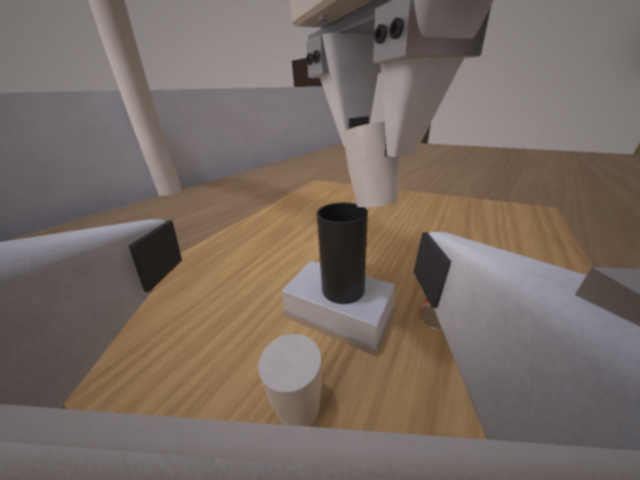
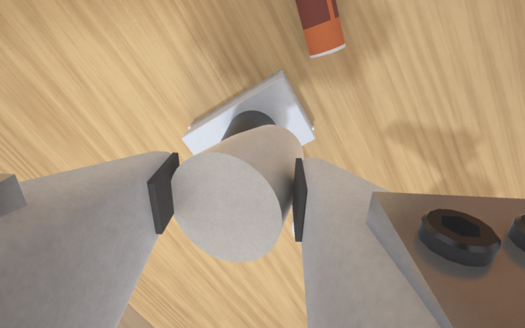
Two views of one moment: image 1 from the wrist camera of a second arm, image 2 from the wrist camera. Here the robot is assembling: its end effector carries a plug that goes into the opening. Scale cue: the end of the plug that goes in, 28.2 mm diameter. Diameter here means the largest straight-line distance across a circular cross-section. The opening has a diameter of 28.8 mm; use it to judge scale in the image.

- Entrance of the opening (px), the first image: [342, 211]
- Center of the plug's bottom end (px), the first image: [376, 203]
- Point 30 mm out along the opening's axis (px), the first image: [341, 162]
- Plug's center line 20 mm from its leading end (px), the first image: [373, 168]
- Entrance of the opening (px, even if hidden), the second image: [240, 184]
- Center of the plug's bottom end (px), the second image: [272, 155]
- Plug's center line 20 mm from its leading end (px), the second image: [253, 176]
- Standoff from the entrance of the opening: 5.8 mm
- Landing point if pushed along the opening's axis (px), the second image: [272, 149]
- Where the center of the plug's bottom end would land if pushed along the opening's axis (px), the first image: [376, 212]
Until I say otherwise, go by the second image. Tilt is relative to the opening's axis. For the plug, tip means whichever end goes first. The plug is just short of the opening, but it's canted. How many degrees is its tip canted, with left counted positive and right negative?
-16°
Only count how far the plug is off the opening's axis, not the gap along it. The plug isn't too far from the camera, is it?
No, it isn't.
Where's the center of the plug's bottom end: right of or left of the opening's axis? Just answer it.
Right
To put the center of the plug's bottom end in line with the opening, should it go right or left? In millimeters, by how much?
10.6 mm left
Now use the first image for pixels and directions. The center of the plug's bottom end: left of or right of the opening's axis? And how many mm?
20.6 mm right
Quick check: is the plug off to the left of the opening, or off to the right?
It's off to the right.
